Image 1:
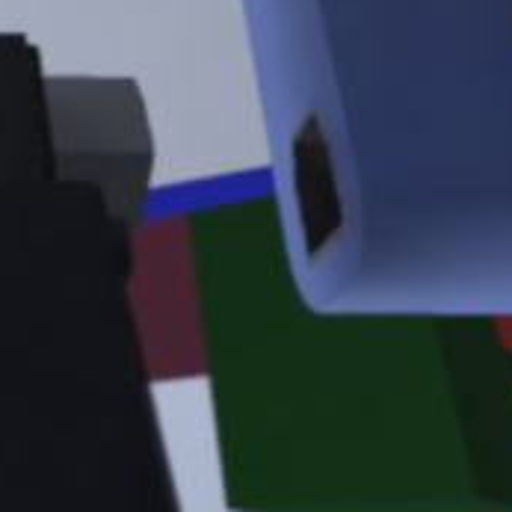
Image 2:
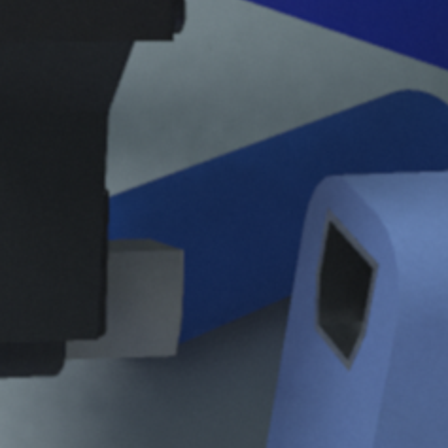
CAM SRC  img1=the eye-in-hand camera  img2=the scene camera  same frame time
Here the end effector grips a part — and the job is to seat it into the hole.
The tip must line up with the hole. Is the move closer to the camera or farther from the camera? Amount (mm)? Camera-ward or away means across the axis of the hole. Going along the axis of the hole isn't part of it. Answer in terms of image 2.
closer, 6 mm

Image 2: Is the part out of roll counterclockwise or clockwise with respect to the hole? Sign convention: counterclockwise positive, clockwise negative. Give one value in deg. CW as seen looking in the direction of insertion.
+19

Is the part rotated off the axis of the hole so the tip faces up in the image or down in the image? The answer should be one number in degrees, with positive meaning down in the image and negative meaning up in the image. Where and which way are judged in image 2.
+1
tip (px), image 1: (139, 147)
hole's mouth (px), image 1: (314, 182)
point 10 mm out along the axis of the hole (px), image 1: (226, 182)
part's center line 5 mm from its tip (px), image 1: (95, 146)
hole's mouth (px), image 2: (342, 293)
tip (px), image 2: (165, 297)
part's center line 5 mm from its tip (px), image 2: (126, 298)
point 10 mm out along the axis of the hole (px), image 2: (264, 297)
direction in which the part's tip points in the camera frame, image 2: [0.99, -0.05, 0.16]
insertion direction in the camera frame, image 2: [0.98, -0.06, 0.19]
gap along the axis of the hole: 21 mm
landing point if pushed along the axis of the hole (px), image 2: (322, 289)
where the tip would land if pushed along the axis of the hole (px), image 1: (323, 147)
